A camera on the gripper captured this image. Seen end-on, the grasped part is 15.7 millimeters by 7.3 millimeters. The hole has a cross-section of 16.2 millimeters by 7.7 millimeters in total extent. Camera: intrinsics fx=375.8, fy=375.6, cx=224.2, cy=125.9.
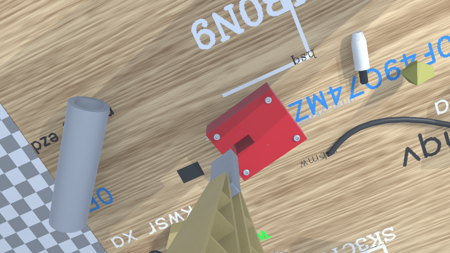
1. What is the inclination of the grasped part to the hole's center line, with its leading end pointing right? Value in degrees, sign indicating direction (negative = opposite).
+1
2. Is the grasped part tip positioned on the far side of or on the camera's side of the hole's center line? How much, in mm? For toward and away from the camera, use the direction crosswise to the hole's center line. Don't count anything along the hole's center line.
camera's side, 3.4 mm
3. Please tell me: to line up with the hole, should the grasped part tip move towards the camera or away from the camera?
away
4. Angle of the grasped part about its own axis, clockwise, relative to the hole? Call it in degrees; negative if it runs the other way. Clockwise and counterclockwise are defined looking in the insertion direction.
-1
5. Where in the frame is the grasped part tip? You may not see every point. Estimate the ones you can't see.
(224, 159)
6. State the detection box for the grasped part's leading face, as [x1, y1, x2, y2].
[213, 149, 236, 168]
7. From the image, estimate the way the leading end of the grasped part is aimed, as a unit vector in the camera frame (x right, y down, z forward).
[0.00, -0.32, 0.95]
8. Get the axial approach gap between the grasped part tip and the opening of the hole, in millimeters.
28.6 mm
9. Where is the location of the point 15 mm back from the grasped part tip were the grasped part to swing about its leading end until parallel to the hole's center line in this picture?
(225, 169)
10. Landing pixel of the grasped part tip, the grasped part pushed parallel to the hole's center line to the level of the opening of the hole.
(223, 142)
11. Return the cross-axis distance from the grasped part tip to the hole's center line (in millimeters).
13.4 mm
